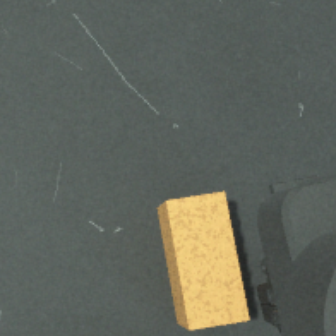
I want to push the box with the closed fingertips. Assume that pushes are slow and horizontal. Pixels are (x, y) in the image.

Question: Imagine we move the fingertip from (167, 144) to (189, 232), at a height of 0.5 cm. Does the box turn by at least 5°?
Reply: No
